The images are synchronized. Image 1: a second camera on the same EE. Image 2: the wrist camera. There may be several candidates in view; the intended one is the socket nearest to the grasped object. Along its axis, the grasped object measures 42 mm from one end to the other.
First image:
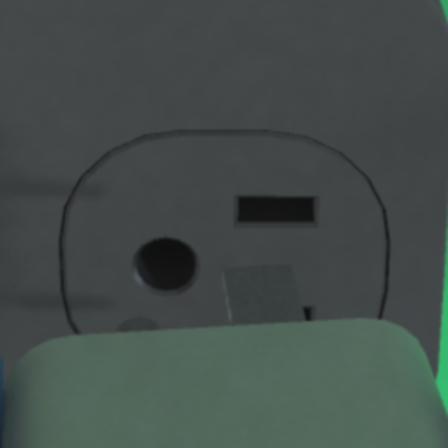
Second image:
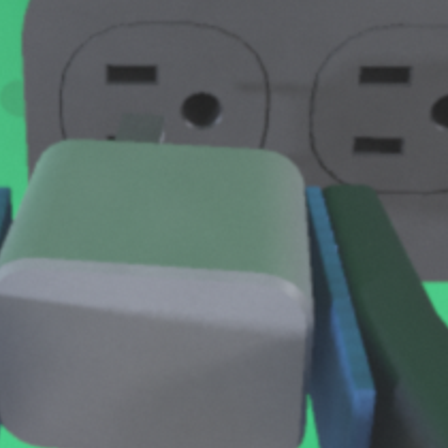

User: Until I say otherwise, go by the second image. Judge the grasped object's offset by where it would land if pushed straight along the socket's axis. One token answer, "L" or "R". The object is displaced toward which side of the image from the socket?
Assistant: R

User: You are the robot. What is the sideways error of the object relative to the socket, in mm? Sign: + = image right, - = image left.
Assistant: +2.1 mm

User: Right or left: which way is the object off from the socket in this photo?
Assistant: It's off to the right.

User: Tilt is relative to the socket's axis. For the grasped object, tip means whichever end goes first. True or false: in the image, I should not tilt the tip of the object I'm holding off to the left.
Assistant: False

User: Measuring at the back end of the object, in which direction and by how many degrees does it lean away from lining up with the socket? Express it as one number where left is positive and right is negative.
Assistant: +6°

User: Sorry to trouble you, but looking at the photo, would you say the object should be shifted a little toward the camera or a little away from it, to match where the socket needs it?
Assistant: toward

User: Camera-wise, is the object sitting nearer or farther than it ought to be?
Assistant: farther

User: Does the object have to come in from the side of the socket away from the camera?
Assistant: Yes
